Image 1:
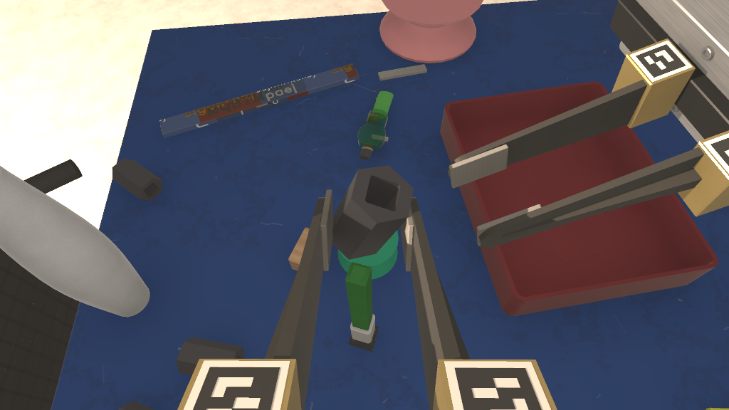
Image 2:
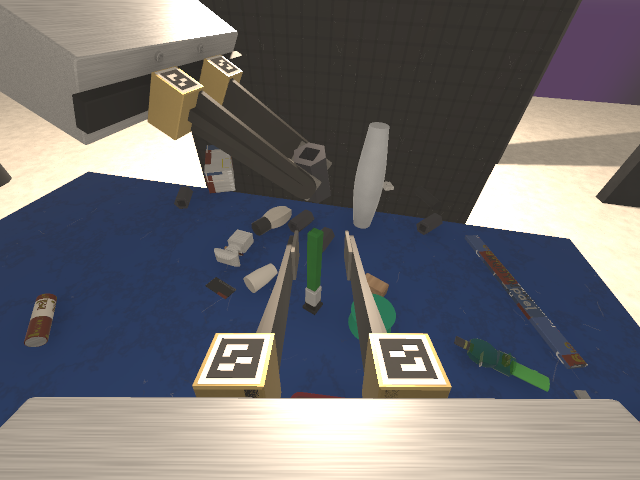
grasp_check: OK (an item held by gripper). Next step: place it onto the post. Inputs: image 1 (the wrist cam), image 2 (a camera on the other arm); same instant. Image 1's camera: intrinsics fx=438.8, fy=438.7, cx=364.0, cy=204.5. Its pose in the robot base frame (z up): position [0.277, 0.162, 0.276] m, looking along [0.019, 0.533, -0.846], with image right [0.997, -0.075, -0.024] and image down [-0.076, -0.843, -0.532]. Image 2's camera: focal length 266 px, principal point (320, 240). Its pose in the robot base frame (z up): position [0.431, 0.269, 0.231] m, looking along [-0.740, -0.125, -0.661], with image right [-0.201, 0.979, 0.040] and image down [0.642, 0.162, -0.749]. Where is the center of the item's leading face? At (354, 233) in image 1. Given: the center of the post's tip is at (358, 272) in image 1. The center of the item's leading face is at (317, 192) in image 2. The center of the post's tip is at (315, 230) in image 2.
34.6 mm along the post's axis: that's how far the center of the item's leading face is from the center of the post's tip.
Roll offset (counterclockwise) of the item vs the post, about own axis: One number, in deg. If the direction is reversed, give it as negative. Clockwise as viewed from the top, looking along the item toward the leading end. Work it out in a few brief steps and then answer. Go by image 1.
Across its leading end, its midline runs from (331, 226) to (378, 241)
Matched to the post, that would run from (331, 224) to (377, 243)
So it's rolled about 6° counterclockwise
So: +6
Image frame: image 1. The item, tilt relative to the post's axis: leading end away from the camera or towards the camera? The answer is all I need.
Away
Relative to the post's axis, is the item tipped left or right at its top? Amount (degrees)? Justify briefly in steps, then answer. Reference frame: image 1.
Leading end at (354, 233)
30 mm back along its center line: (380, 196)
If it were straight, that would be at (350, 187)
The difference has a component of 28.9 px right
At about 3.24 px/mm, that's 28.9 / 3.24 = 8.9 mm
Its top leans asin(8.9 / 30) = 17° that way, so its leading end points left
So: Right, 17 deg
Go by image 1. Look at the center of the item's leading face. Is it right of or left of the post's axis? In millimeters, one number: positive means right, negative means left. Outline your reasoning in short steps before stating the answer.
Leading end at (354, 233), post at (358, 272)
Gap along the axis ≈ 34.6 mm
Pushed straight on, it lands at (358, 272)
Its miss has a component of 0.1 px right
Scale that way ≈ 2.31 px/mm
Offset = 0.1 / 2.31 = 0.0 mm
So: 0.0
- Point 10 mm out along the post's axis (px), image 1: (357, 262)
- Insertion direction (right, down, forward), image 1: [0.02, 0.53, 0.85]
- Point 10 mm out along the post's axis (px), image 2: (315, 220)
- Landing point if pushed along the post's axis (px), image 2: (315, 230)
